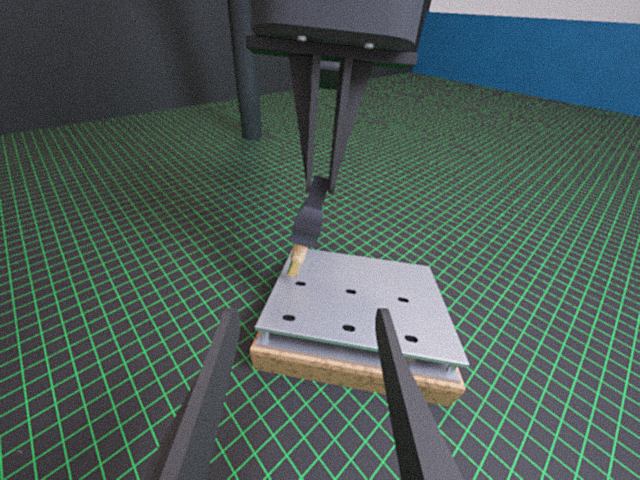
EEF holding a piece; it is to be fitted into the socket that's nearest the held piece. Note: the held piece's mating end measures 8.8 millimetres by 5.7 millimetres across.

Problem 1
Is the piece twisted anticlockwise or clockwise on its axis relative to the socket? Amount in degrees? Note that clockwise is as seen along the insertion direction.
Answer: Can't tell exactly from this view: probably between 14 degrees clockwise and 24 degrees anticlockwise. A closer look or another angle would help.
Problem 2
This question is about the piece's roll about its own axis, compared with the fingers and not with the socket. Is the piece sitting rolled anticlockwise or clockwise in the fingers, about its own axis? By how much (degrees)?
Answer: Hard to tell from this view: probably between 12 degrees clockwise and 25 degrees anticlockwise. I'd look again from closer, or from another side.
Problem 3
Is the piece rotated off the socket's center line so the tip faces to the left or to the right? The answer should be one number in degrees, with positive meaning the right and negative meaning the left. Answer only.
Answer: -12
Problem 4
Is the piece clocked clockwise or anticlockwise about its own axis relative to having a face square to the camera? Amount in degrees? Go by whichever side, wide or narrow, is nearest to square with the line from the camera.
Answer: Unclear from this view: probably between 25 degrees clockwise and 13 degrees anticlockwise. I'd look again from closer, or from another side.
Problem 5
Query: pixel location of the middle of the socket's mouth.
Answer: [300, 283]
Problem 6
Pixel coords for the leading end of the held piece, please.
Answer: [292, 274]
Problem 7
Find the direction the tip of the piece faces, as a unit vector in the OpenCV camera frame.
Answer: [-0.29, 0.84, 0.45]
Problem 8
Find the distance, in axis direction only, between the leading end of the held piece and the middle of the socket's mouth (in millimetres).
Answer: 7.5 mm
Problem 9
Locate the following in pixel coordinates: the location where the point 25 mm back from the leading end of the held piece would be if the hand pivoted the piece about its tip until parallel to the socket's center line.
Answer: [293, 248]
